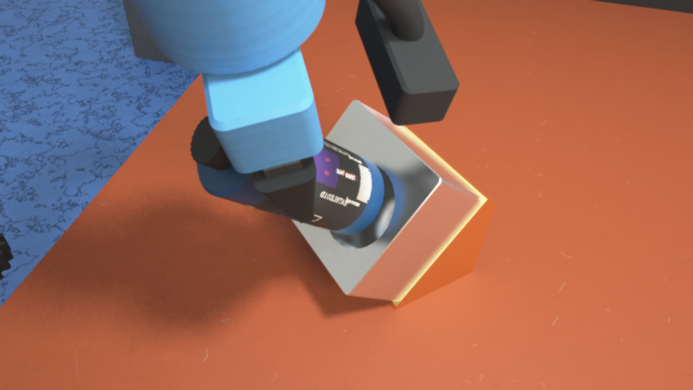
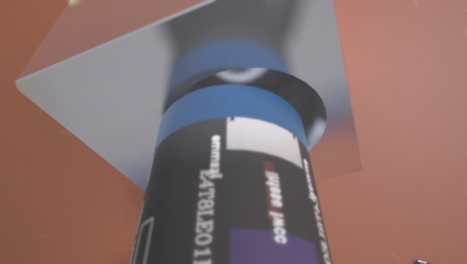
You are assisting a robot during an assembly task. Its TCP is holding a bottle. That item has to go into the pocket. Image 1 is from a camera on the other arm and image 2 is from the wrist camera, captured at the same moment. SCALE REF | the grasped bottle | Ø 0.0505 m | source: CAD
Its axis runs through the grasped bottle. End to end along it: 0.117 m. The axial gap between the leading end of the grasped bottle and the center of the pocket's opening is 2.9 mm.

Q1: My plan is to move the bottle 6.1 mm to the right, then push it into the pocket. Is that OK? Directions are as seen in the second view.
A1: Yes. It's already straight, so go ahead.
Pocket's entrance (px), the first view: (358, 205)
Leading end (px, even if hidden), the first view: (353, 196)
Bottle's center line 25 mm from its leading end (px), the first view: (328, 186)
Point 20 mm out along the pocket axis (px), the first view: (338, 199)
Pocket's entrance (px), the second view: (248, 129)
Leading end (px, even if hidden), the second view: (231, 136)
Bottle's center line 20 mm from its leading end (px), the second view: (231, 183)
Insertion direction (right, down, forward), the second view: [-0.01, -0.76, 0.66]
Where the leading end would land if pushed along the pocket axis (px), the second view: (231, 130)
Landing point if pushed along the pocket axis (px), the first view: (355, 197)
